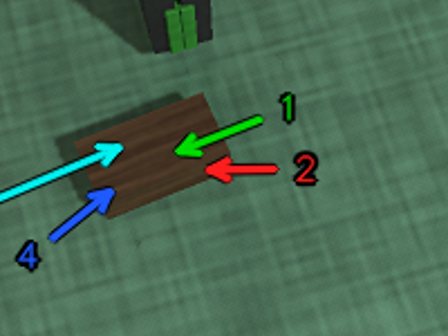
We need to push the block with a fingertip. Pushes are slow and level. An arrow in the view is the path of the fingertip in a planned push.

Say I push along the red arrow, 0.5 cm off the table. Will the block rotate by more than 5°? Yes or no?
No
